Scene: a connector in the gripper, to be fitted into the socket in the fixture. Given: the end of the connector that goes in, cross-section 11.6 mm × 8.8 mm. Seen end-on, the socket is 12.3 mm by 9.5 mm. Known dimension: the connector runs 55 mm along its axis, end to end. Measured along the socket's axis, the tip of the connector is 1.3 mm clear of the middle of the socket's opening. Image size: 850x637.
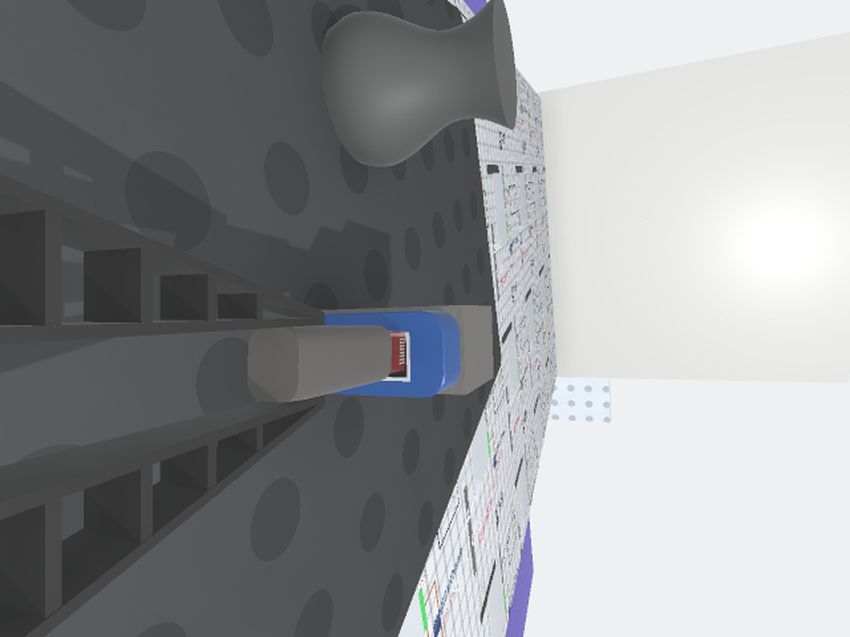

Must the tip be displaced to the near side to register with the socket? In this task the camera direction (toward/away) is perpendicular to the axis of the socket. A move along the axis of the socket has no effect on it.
No

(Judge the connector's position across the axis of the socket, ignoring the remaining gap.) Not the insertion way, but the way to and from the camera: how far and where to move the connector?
1 mm farther from the camera

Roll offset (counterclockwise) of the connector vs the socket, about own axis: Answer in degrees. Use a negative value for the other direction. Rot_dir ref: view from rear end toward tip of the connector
-2

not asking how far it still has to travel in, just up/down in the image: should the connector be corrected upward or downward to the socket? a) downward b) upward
a

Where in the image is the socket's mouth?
(395, 356)

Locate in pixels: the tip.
(395, 350)

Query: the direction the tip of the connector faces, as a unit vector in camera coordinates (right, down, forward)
[0.37, 0.03, 0.93]

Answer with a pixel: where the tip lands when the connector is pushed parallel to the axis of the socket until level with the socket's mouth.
(396, 349)

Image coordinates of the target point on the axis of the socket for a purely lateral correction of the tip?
(393, 357)
